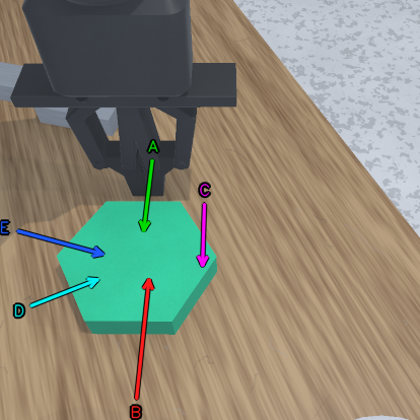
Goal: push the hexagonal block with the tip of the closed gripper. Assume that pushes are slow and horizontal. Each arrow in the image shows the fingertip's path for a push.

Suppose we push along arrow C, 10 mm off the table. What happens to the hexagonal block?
It slides, and turns clockwise by about 20° (seen from above).
